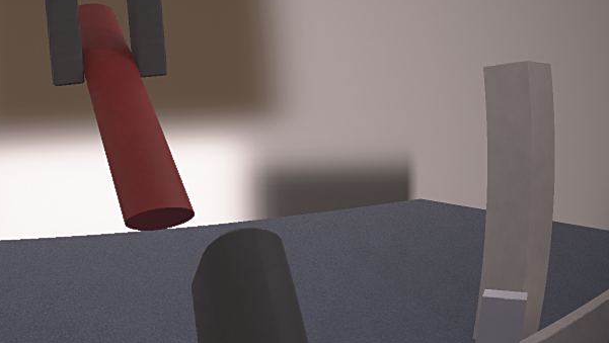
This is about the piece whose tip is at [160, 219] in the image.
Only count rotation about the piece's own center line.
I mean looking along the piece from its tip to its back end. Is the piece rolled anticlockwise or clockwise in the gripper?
clockwise
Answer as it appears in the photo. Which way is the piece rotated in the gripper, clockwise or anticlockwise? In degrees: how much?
6° clockwise
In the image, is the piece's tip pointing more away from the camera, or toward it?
toward
